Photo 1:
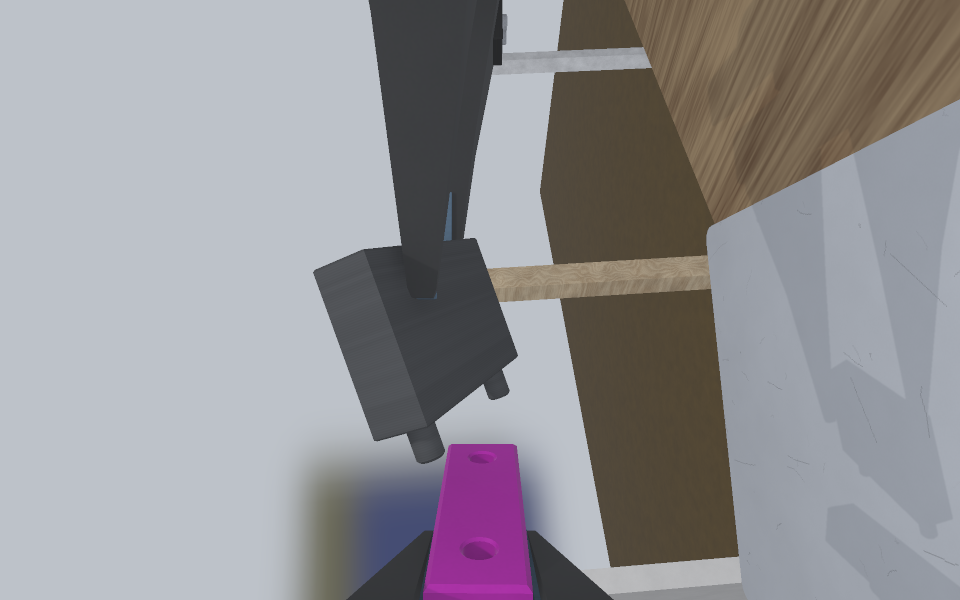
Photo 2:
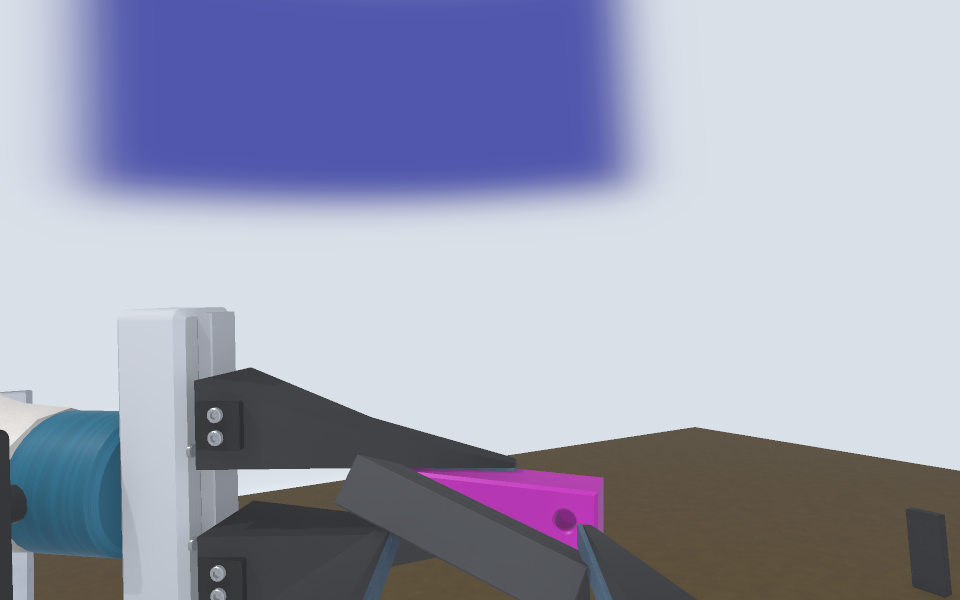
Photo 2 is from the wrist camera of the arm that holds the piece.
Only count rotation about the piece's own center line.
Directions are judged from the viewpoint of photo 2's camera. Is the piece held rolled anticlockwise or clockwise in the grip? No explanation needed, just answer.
Clockwise

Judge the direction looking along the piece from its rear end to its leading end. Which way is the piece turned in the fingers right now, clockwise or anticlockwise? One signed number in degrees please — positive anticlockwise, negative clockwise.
-24
